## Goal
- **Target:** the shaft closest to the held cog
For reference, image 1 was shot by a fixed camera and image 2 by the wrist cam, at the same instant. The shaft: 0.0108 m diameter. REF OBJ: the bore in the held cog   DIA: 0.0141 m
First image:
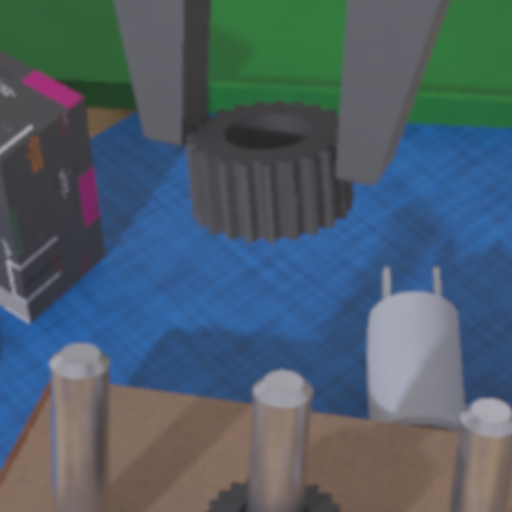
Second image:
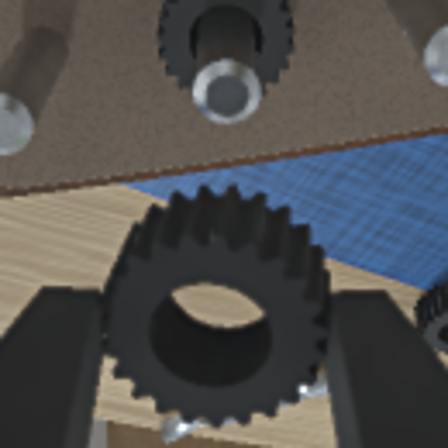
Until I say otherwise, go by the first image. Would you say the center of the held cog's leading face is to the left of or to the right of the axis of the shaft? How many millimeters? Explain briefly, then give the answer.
Leading end at (273, 205), shaft at (283, 381)
Gap along the axis ≈ 41.0 mm
Pushed straight on, it lands at (261, 410)
Its miss has a component of 19.8 px to the left
Scale that way ≈ 5.6 px/mm
Offset = 19.8 / 5.6 = 3.5 mm
Final answer: left, 3.5 mm

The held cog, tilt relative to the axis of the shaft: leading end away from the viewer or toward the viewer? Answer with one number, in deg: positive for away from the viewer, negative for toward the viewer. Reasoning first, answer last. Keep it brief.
If it were straight, the held cog would be seen about 62° from end-on
It's seen about 64° from end-on
Its rear end leans 64 - 62 = 2° away from the viewer, so its leading end points toward the viewer
Final answer: -2

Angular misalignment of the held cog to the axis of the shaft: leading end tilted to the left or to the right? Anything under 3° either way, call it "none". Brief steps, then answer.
Leading end at (273, 205)
10 mm back along its center line: (269, 150)
If it were straight, that would be at (276, 151)
The difference has a component of 7.3 px to the left
At about 6.21 px/mm, that's 7.3 / 6.21 = 1.2 mm
Its rear end leans asin(1.2 / 10) = 7° that way, so its leading end points to the right
Final answer: right

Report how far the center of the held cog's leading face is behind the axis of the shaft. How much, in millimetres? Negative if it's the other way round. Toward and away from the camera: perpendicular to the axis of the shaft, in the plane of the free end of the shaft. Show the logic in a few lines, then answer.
The first image: leading end at (273, 205), shaft at (283, 381)
The second image: leading end at (223, 279), shaft at (227, 96)
Let g be the gap along the axis, d the offset away from the first image's camera, and s the offset to the right in the first image
s ≈ -3.5 mm
In the first image it looks 28.5 mm out along the axis: 0.82 g + 0.57 d = 28.5
In the second image it looks 22.9 mm out along the axis: 0.34 g - 0.9 d - 0.26 s = 22.9
Solving: g = 41.0 mm, d = -9.0 mm
Final answer: -9.0
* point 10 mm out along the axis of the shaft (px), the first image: (286, 335)
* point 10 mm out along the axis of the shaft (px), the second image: (227, 118)
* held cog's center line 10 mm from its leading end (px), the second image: (213, 322)
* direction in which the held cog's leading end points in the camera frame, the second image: [0.10, -0.24, 0.96]
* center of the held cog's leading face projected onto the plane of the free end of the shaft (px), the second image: (222, 152)

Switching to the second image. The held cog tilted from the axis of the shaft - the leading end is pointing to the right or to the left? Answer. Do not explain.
right

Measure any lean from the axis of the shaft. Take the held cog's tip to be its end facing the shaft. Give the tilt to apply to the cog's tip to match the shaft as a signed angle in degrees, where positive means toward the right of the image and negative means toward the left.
-7°
